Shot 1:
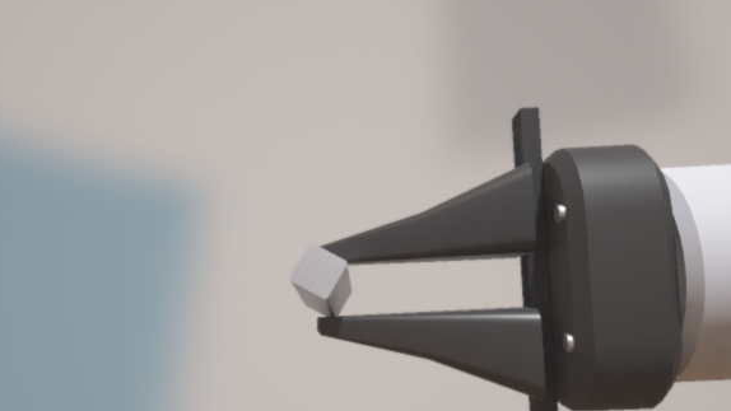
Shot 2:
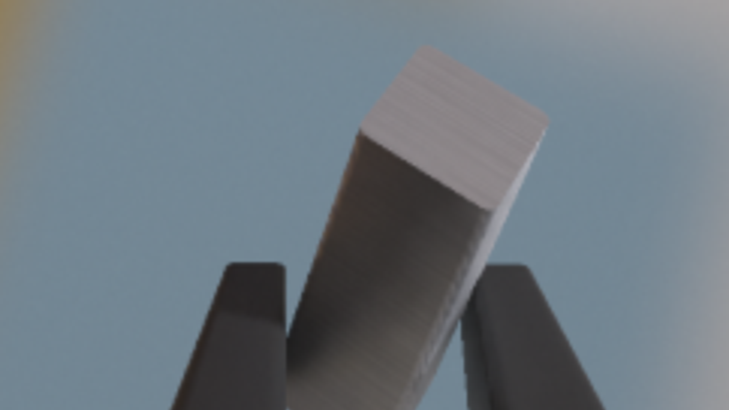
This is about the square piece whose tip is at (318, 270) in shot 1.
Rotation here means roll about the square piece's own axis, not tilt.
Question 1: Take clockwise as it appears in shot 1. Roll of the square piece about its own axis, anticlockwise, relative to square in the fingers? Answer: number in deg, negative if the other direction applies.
-31.3

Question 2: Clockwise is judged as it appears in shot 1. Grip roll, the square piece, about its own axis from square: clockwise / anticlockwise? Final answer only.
Clockwise

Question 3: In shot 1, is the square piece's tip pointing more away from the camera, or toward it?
Toward
